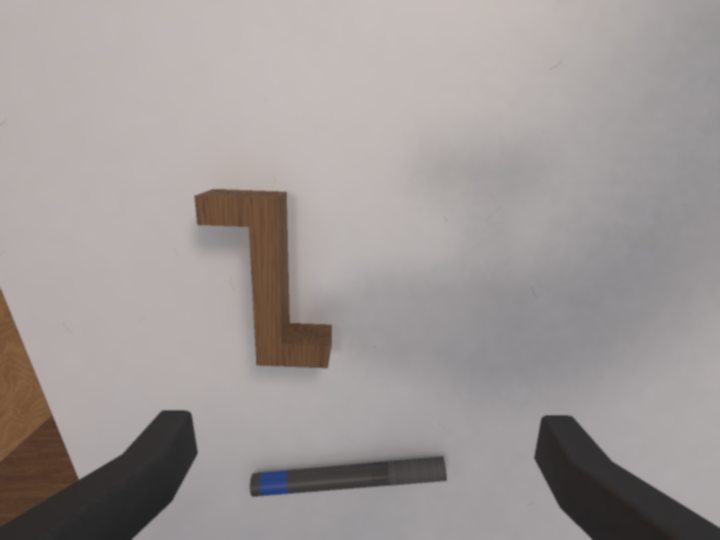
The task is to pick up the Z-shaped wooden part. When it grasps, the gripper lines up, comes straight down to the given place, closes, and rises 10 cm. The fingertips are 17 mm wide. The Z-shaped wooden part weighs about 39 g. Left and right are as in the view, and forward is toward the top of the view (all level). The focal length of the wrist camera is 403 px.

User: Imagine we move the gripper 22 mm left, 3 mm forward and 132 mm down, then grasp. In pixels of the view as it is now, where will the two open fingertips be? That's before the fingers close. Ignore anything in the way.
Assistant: (246, 273) and (413, 275)

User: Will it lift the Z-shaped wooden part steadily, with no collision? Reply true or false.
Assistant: true
